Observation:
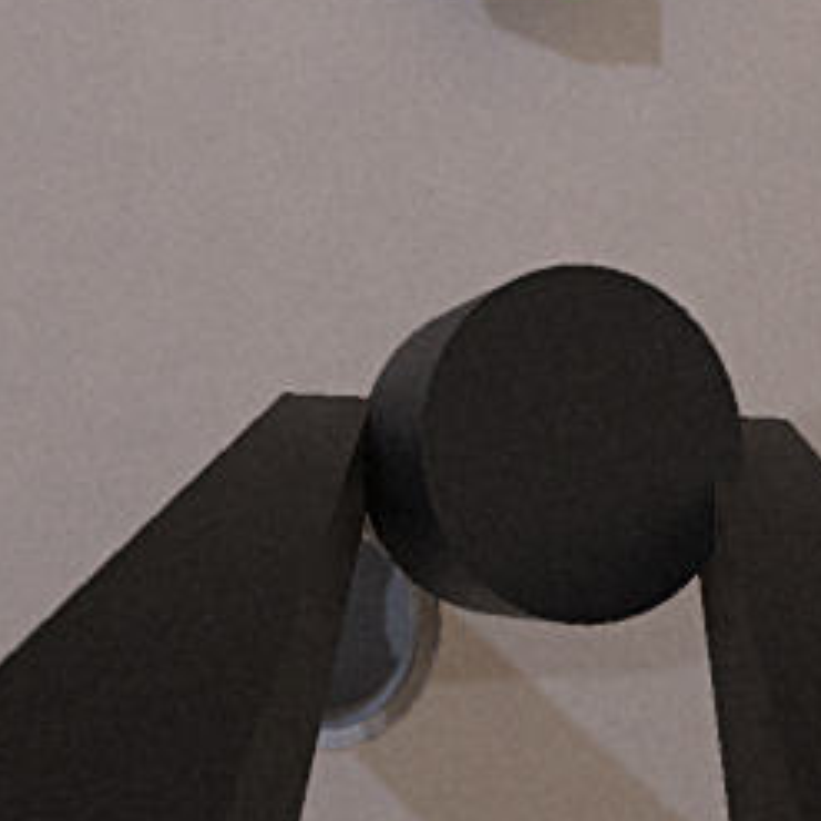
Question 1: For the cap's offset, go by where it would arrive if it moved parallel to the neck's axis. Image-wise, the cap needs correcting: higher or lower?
Lower
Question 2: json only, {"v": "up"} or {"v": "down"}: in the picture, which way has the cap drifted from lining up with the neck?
{"v": "up"}
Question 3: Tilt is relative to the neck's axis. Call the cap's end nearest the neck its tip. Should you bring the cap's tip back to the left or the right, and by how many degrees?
The right, 10°
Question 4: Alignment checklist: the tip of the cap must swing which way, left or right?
right
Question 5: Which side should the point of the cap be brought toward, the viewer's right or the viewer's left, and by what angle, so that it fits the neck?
The viewer's right, 10°
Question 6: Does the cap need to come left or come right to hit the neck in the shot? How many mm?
Left, 12 mm
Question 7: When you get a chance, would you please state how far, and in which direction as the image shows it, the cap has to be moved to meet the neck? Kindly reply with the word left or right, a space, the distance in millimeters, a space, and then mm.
left 12 mm
